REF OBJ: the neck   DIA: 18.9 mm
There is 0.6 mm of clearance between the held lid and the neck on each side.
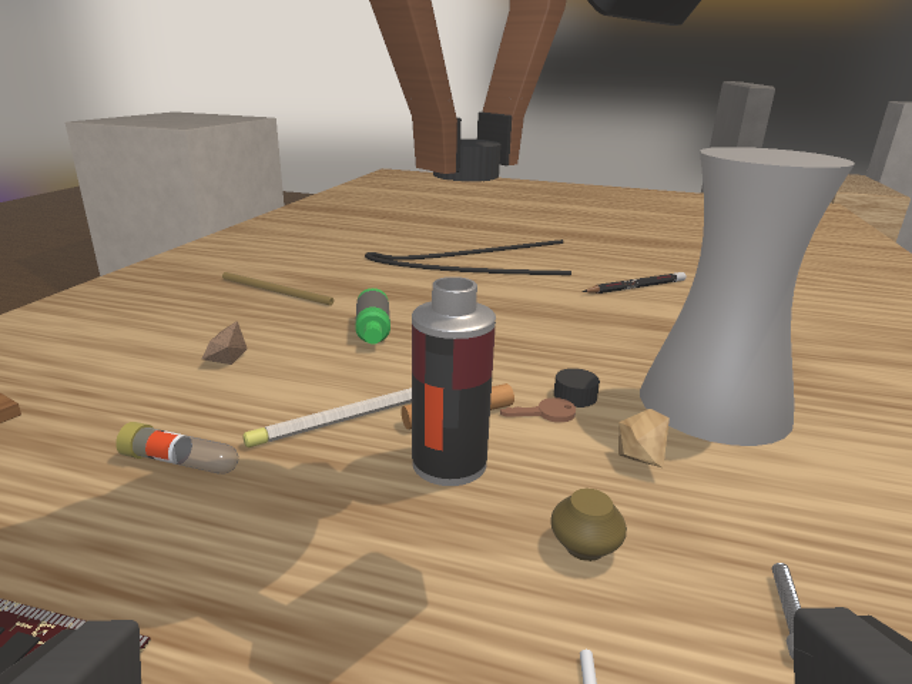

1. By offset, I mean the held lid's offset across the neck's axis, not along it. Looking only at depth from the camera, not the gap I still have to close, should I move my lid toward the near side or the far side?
Toward the far side.
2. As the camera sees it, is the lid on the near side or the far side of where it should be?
the near side
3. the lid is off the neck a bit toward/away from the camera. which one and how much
toward, 3 mm
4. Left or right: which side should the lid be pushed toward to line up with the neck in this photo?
left
